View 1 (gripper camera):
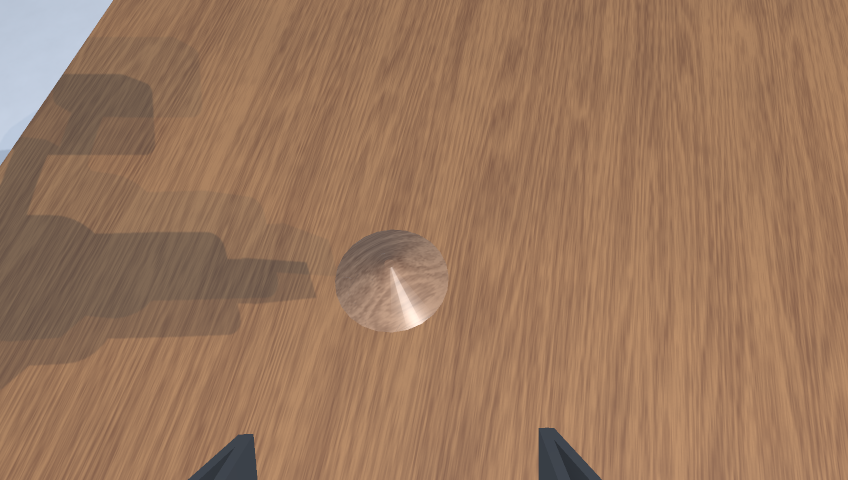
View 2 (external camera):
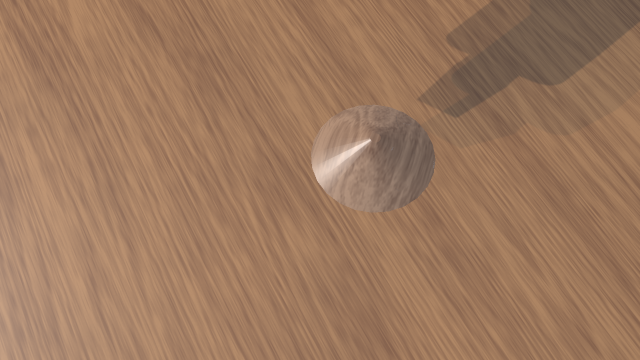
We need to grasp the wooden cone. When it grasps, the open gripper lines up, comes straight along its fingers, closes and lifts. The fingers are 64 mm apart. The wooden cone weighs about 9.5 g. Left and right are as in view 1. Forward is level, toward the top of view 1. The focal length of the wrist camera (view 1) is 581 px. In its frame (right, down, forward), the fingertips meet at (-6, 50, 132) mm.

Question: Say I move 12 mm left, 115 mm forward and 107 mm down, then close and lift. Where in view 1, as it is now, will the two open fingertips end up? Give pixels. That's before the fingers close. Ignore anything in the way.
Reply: (326, 247) and (458, 243)

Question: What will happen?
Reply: The fingers miss it, and close on air.
